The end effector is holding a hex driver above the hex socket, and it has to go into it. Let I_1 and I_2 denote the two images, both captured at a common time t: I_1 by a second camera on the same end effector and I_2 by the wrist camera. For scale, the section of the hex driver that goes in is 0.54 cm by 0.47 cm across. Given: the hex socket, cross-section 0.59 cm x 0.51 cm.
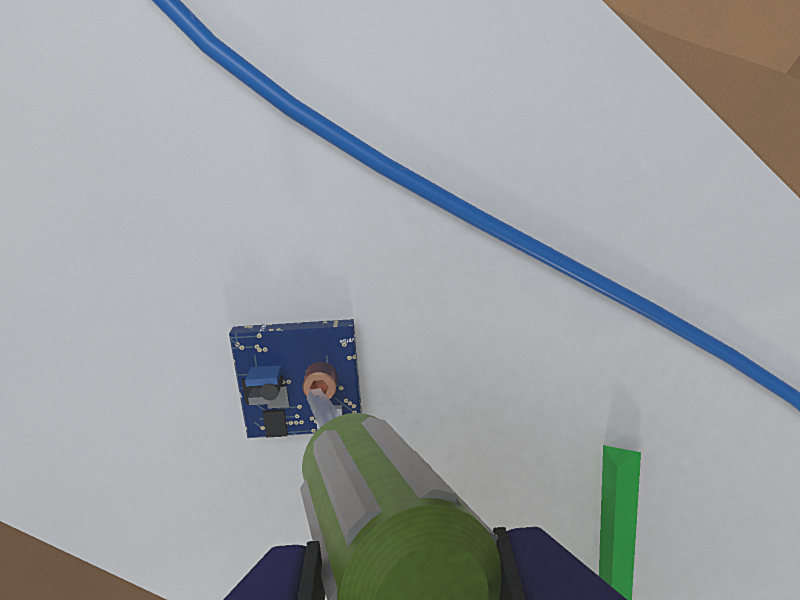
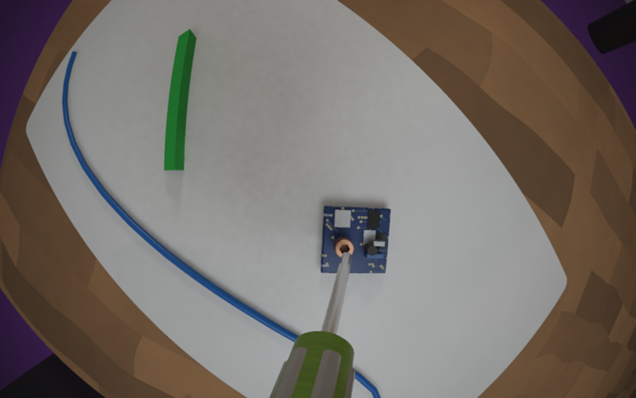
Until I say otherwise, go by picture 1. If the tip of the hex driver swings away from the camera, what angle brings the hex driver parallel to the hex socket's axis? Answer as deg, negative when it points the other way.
-20
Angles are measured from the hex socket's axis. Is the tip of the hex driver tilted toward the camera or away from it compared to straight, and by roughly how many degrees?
Away from the camera, 20°
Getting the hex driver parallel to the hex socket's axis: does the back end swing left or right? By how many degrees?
left, 9°
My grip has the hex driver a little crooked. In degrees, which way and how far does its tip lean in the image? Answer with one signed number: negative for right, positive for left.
9°
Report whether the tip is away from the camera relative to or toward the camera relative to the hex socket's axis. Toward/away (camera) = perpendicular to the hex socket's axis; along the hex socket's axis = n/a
toward
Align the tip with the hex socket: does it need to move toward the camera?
no
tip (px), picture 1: [316, 396]
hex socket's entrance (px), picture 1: [319, 387]
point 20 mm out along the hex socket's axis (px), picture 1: [311, 424]
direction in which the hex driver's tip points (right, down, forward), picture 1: [-0.28, -0.06, 0.96]
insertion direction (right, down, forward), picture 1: [-0.05, -0.36, 0.93]
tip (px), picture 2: [346, 256]
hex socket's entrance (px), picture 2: [344, 249]
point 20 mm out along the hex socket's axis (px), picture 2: [351, 259]
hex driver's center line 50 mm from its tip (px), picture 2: [329, 329]
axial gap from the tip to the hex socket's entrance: 8.4 mm
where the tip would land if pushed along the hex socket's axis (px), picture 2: [344, 252]
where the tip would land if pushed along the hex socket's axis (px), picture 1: [319, 382]
